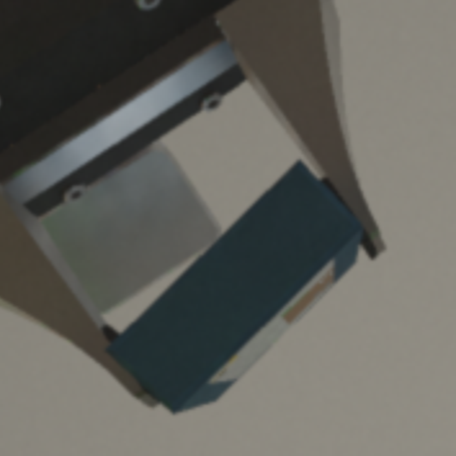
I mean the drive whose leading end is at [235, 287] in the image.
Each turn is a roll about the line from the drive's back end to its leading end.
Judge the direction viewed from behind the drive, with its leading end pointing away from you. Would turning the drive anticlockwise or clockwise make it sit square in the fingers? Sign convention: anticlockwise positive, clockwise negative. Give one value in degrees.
10
